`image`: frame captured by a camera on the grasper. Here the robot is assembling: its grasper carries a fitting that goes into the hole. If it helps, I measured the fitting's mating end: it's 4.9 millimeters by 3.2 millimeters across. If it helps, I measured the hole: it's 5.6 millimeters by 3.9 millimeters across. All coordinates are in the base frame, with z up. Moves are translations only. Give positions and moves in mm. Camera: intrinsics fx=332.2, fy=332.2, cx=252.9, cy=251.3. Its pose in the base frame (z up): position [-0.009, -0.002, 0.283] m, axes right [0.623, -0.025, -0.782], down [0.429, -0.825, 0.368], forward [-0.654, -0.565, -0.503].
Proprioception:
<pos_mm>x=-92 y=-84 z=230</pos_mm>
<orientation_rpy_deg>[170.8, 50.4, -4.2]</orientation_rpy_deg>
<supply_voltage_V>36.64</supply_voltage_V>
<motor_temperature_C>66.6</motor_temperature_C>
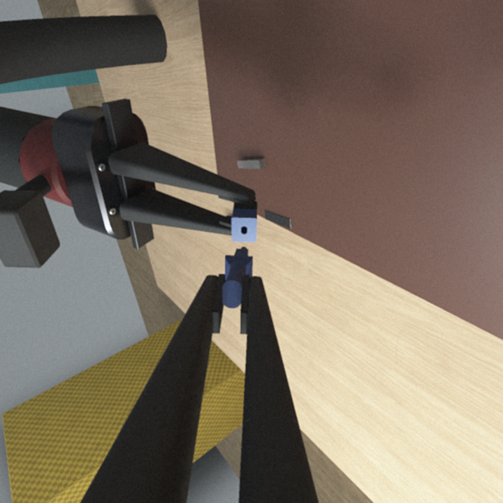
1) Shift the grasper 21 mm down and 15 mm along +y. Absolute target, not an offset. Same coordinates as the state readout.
x=-92 y=-69 z=209
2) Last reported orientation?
[170.8, 50.4, -4.2]
